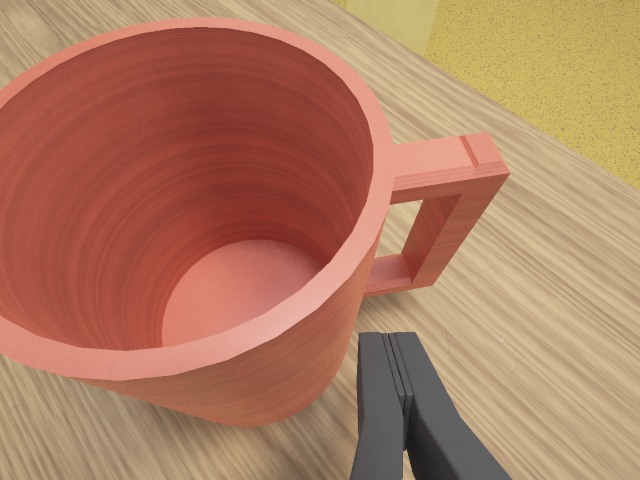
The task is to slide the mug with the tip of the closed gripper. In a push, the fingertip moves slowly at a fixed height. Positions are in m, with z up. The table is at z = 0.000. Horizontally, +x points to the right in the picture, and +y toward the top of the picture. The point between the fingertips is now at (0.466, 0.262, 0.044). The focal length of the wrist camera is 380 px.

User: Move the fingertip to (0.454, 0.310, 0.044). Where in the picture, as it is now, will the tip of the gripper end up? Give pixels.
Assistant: (336, 205)

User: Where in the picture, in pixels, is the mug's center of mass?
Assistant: (255, 273)

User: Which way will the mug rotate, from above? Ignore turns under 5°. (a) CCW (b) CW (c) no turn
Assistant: a
